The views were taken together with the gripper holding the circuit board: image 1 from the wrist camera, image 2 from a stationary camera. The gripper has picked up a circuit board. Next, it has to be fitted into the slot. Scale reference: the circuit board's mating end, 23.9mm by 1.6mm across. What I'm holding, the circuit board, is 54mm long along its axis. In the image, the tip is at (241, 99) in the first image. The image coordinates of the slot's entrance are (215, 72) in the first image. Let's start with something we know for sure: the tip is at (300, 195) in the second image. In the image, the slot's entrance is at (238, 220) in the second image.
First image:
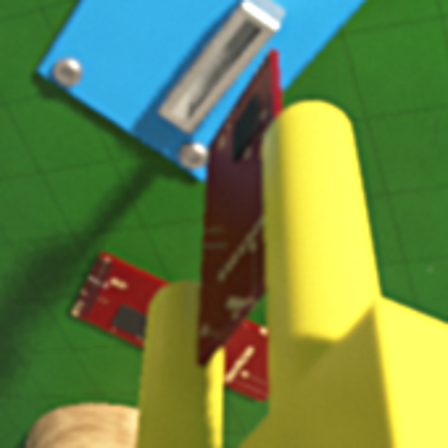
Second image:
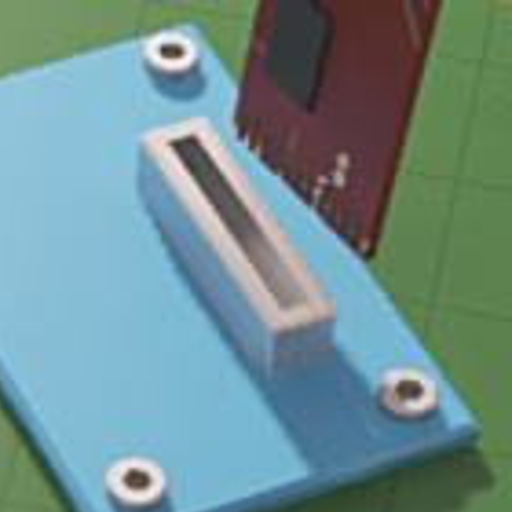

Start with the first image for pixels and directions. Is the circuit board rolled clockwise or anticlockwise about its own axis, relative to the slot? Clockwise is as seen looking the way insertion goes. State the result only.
Anticlockwise

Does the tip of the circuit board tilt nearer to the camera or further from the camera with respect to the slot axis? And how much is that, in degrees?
4° further

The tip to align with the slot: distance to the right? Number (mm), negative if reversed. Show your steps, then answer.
Tip at (241, 99), slot at (215, 72)
Gap along the axis ≈ 1.4 mm
Pushed straight in, it lands at (243, 95)
Its miss has a component of 34.7 px to the right
Scale that way ≈ 5.52 px/mm
Offset = 34.7 / 5.52 = 6.3 mm
=> -6.3

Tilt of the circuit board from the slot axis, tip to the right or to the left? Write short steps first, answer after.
Tip at (241, 99)
50 mm back along its center line: (241, 292)
If it were straight, that would be at (169, 289)
The difference has a component of 67.3 px to the right
At about 7.29 px/mm, that's 67.3 / 7.29 = 9.2 mm
Its rear end leans asin(9.2 / 50) = 11° that way, so its tip points to the left
=> Left

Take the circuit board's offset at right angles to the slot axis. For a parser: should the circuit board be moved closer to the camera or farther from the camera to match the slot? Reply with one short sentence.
It should be moved closer to the camera.

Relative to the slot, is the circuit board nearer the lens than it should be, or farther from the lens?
Farther
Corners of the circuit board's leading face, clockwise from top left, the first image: (270, 46), (278, 50), (214, 148), (207, 145)
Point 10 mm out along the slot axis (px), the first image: (202, 101)
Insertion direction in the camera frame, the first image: [0.20, -0.62, 0.76]
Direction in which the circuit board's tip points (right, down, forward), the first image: [0.00, -0.63, 0.78]
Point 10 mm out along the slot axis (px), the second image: (248, 146)
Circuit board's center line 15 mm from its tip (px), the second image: (331, 67)
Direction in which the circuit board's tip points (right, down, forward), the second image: [-0.14, 0.69, 0.71]
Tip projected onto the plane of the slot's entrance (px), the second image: (298, 205)

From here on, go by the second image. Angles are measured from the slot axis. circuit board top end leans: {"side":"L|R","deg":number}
{"side":"R","deg":4}

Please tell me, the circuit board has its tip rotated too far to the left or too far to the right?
Too far to the left.
